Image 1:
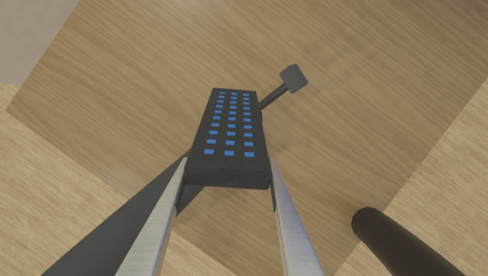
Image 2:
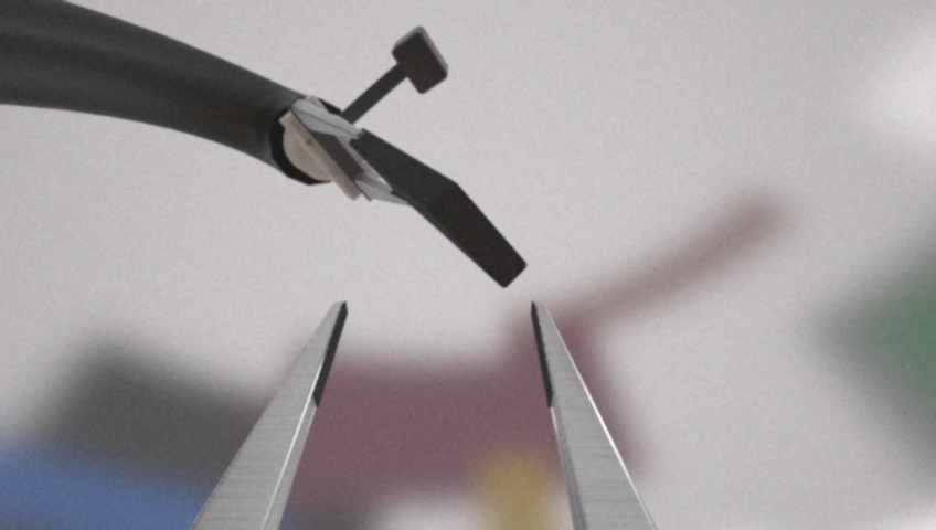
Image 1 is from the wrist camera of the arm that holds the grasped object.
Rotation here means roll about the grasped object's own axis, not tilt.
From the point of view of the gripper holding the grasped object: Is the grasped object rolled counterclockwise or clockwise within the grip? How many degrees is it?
5° clockwise

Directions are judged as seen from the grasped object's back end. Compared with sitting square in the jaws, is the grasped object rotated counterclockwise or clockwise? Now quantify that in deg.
5° clockwise

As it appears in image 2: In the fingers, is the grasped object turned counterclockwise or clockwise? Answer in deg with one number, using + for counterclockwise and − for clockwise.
5
